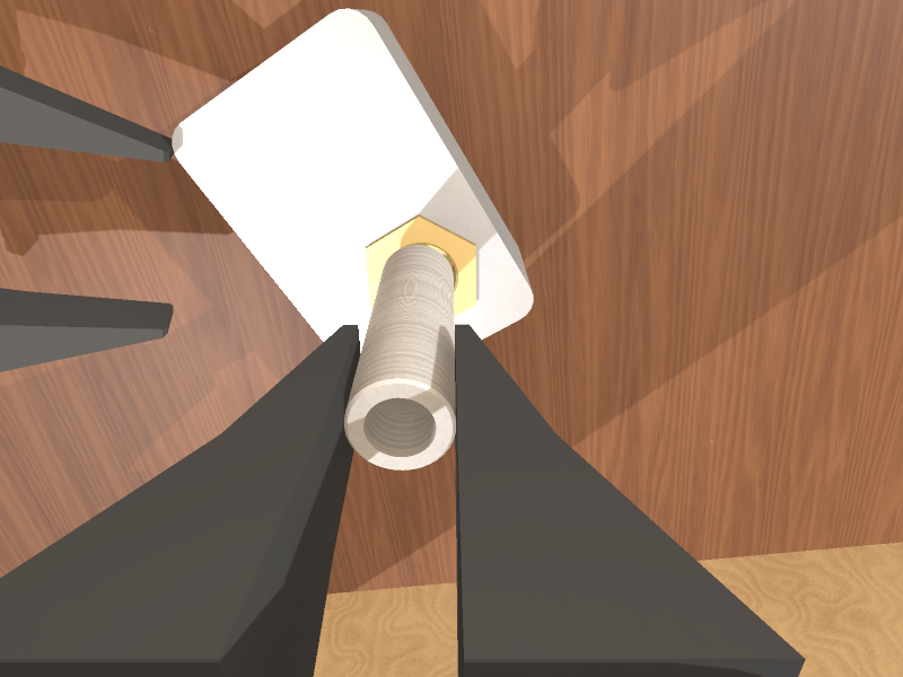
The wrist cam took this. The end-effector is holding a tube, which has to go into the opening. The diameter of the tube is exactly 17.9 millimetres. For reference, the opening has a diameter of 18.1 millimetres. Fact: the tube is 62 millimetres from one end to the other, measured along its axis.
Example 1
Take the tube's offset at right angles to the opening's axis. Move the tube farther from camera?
Yes
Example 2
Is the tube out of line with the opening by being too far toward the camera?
Yes
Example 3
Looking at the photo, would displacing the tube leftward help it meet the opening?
No
